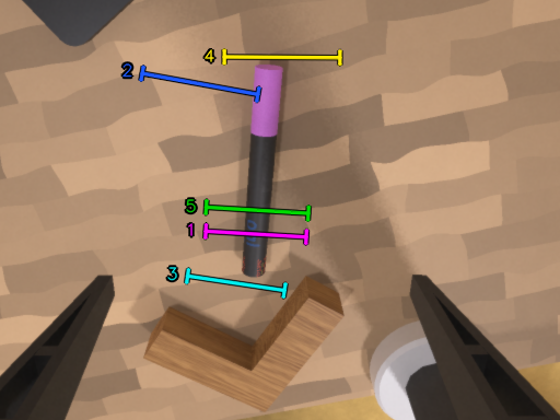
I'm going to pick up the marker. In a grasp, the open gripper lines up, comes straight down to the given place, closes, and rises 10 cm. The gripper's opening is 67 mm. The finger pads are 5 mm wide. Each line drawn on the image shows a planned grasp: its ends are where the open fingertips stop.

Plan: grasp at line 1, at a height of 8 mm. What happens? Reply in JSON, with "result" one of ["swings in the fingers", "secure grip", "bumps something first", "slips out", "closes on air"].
{"result": "secure grip"}
